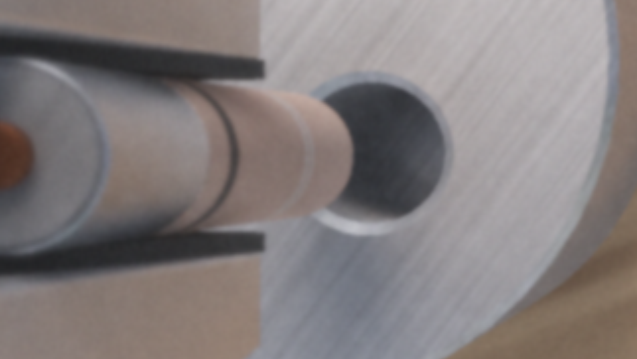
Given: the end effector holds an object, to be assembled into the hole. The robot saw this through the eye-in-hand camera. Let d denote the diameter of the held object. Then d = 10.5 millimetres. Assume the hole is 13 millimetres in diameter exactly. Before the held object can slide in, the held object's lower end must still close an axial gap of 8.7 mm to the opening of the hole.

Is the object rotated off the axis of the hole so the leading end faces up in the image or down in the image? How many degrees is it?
0°
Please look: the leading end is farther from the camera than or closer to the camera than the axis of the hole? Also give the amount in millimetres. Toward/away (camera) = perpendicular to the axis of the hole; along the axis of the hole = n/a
4.0 mm farther
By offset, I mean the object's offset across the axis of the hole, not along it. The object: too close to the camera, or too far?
Too far
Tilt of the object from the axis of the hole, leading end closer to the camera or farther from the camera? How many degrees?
0°
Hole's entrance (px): [368, 152]
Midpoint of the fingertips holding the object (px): [188, 155]
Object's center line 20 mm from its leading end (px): [190, 155]
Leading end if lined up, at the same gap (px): [339, 152]
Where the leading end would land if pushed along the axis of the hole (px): [322, 155]
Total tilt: 0°
